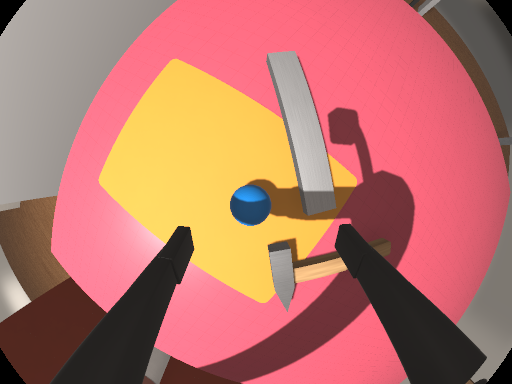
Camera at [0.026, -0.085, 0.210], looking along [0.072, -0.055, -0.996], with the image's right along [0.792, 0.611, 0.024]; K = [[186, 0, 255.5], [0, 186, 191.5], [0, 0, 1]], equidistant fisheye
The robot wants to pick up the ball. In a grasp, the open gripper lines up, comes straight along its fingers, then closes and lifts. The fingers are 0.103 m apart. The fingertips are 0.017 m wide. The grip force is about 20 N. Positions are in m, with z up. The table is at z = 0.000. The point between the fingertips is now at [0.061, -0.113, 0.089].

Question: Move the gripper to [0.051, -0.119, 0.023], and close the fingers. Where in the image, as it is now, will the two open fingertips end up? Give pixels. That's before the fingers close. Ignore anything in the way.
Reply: [201, 216] and [299, 216]

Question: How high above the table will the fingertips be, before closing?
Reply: 0.023 m

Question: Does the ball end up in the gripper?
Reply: Yes.
